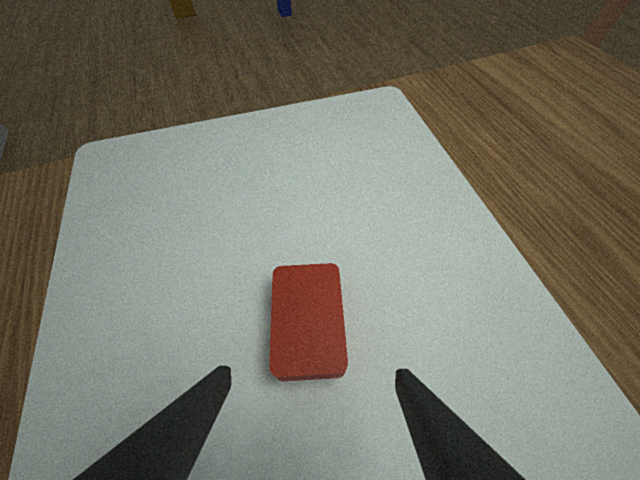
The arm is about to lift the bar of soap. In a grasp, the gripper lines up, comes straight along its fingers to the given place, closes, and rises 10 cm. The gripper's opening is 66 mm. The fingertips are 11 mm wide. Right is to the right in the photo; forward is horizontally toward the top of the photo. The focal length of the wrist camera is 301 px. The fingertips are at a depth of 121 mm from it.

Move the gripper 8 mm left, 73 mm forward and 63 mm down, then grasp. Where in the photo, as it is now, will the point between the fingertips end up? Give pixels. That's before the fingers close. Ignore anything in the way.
(306, 277)

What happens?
The fingers miss it, and close on air.

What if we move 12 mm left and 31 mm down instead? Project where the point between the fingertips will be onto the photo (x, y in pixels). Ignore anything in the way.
(291, 386)

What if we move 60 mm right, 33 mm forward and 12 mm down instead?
(435, 308)
